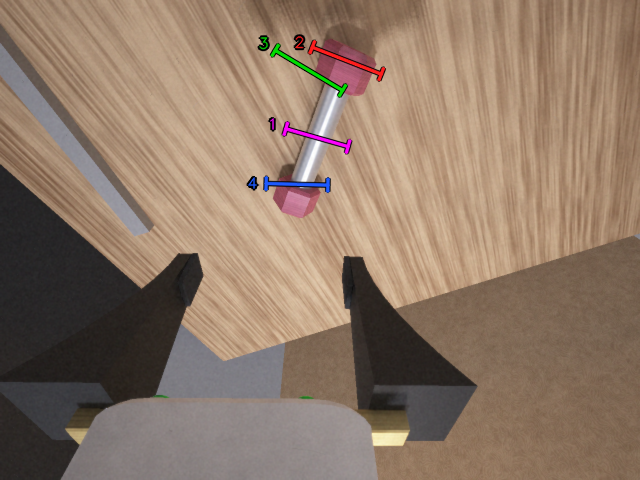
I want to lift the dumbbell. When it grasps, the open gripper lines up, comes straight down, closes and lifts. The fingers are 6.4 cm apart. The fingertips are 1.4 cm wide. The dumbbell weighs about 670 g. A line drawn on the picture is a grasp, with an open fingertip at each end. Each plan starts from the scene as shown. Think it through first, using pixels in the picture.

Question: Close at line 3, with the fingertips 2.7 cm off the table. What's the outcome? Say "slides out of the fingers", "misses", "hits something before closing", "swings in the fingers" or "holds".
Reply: Open fingertips: [275, 50] and [342, 90]
Way in: a finger hits the dumbbell at [349, 87].
Answer: hits something before closing

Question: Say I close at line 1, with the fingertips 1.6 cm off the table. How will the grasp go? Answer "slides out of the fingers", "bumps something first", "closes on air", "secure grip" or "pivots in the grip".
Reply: Open fingertips: [285, 128] and [348, 146]
Way in: clear.
The fingers overlap it by 1.6 cm from their tips.
Width at the pads: 2.4 cm
Once gripped, the pads press on it about 5° from head-on.
Weight: about 670 g
Center of mass: [318, 139], 0.1 cm horizontally from the middle of where it's gripped
The pads can hold that.
Answer: secure grip
